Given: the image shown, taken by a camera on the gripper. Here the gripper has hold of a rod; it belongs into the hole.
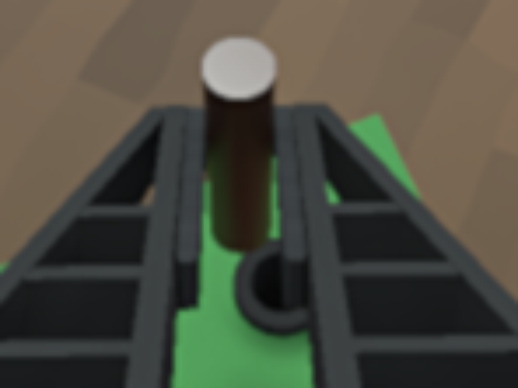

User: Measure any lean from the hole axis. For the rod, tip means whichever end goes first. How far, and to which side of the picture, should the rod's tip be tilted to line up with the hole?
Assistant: 1.5° to the right
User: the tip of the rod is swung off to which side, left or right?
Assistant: left
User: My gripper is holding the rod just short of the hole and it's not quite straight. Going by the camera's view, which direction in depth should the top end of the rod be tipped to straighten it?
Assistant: Toward the camera
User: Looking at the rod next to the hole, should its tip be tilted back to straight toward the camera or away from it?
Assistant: Its tip should be tilted back away from the camera.
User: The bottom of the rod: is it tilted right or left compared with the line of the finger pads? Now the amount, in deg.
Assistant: 0.0°
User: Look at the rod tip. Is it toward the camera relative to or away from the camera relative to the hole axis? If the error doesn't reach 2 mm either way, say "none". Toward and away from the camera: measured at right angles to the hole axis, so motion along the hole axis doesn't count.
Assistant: none
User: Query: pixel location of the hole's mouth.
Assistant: (282, 282)
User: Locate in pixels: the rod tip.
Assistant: (240, 226)
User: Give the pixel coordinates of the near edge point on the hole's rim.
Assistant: (283, 313)
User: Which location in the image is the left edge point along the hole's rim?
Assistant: (250, 283)
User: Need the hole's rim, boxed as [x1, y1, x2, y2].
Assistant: [250, 252, 314, 313]
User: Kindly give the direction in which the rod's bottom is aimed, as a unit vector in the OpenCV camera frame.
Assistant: [0.01, 0.53, 0.85]
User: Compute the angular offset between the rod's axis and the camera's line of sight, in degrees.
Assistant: 29.0
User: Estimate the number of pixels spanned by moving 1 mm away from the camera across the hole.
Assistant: 8.1
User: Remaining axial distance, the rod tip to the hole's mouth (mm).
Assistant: 19.9 mm
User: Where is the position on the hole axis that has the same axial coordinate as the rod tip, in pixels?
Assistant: (281, 222)
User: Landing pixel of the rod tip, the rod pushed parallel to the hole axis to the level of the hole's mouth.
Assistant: (245, 285)
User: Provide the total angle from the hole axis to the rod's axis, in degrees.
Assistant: 8.6
